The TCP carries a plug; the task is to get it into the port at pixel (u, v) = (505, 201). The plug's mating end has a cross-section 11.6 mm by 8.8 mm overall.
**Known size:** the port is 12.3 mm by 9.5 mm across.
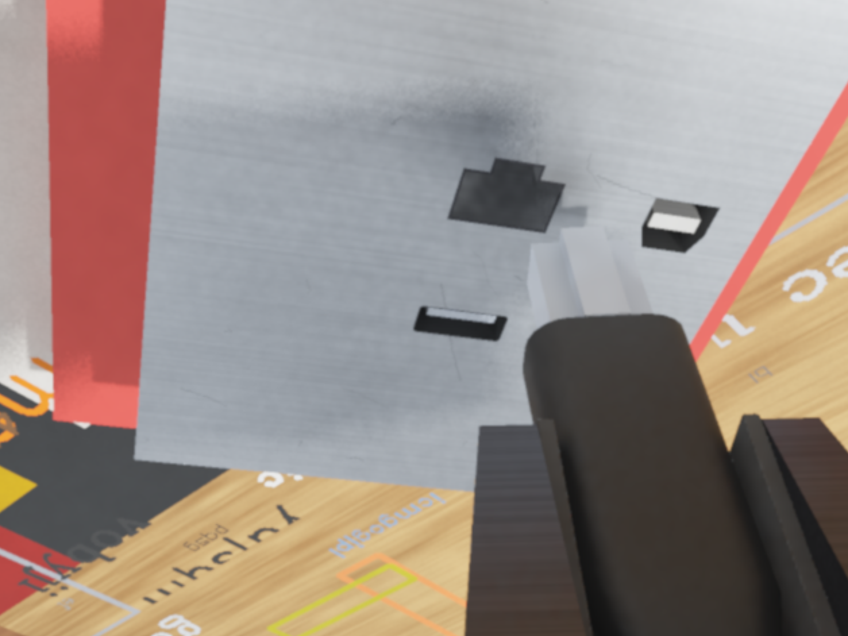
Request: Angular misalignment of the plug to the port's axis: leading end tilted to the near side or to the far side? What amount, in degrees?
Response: near side, 0.6°
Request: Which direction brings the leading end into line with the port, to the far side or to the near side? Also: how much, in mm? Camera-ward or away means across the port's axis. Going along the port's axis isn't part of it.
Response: near side, 6 mm
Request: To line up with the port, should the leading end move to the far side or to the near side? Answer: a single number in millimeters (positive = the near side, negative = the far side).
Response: 6
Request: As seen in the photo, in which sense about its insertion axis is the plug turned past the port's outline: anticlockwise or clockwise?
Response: anticlockwise
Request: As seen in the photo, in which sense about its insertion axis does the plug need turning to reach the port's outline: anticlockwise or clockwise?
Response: clockwise
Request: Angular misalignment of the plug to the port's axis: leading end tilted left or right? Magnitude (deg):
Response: left, 1.1°
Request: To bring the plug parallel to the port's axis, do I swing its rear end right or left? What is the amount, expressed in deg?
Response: left, 1.1°
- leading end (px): (576, 260)
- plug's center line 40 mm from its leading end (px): (655, 542)
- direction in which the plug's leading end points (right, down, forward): [-0.06, -0.71, 0.71]
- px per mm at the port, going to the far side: 6.3
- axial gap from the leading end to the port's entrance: 7 mm
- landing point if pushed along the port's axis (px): (566, 223)
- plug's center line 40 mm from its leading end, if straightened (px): (647, 541)
